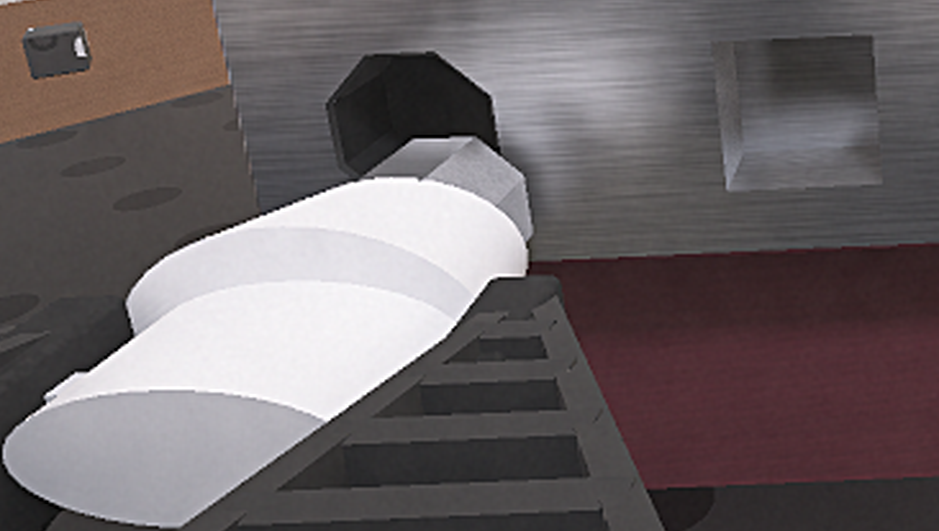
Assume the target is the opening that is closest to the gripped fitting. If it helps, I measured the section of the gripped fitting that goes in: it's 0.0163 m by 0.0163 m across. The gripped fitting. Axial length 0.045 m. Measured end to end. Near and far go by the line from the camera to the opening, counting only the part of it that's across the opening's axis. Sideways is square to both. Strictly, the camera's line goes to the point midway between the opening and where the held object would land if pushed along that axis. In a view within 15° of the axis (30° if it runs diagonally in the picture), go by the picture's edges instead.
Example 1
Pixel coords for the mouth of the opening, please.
[414, 132]

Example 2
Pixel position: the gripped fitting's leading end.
[460, 203]

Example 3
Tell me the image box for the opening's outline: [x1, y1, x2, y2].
[332, 57, 495, 205]

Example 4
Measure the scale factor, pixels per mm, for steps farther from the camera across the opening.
8.3

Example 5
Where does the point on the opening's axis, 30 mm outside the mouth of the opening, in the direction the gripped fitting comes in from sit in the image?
[258, 258]

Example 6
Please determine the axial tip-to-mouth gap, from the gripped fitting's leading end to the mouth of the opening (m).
0.0016 m

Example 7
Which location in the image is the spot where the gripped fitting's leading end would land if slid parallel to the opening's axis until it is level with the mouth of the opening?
[465, 197]

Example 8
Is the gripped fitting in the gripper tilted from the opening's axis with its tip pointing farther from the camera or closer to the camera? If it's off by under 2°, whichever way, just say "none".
Closer
